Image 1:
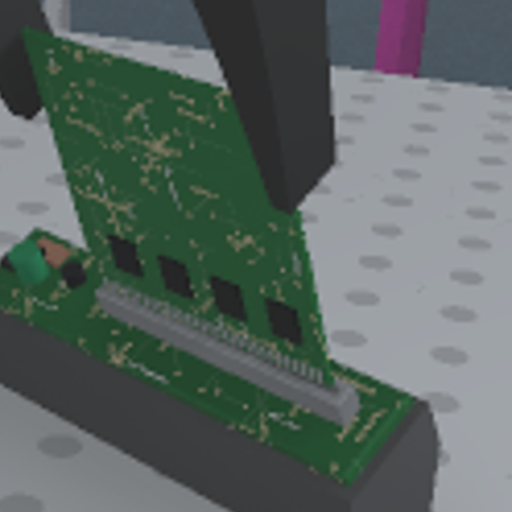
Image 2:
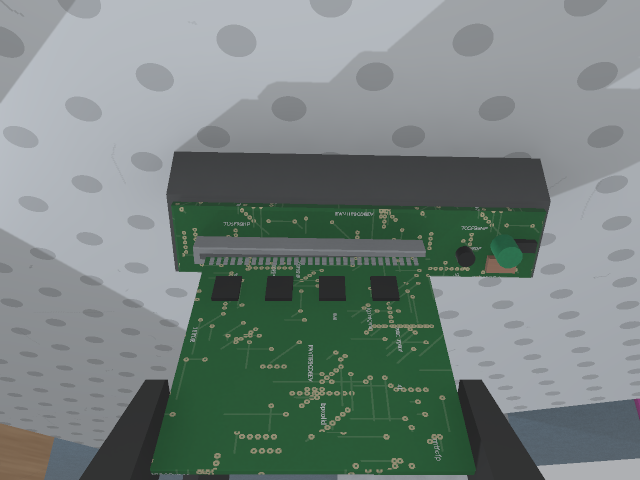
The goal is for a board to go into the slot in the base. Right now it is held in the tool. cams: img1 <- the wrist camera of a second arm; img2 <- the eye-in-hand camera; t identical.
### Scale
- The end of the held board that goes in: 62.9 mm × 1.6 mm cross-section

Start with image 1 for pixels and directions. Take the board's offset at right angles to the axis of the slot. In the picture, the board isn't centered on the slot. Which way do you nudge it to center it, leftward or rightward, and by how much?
Rightward, 1.0 mm
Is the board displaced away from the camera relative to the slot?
Yes
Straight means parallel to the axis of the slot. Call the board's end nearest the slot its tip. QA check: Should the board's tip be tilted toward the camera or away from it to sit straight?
The tip should be tilted 4° away from the camera.
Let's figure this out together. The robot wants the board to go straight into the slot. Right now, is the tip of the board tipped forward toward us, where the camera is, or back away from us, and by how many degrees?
Forward toward us, 4 degrees.
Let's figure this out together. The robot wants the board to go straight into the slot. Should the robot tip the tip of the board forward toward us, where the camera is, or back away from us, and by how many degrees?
Back away from us, 4 degrees.
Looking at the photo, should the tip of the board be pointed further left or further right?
It should be pointed further right.
